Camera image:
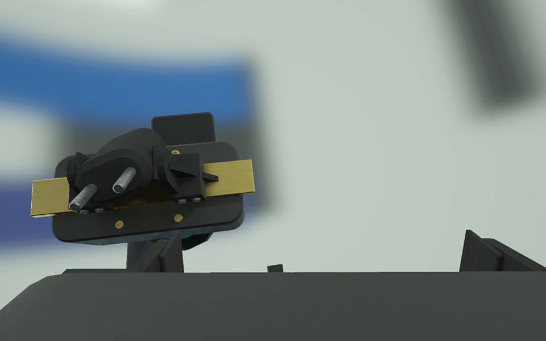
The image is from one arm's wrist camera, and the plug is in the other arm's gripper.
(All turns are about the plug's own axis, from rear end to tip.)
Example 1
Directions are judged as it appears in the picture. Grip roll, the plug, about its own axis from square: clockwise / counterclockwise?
Counterclockwise
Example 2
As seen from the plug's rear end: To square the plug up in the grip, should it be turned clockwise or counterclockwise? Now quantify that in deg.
Counterclockwise, 19 deg
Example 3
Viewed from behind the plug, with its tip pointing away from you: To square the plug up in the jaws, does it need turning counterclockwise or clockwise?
Counterclockwise
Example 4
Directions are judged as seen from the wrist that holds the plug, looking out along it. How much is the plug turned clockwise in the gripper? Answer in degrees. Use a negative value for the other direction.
19
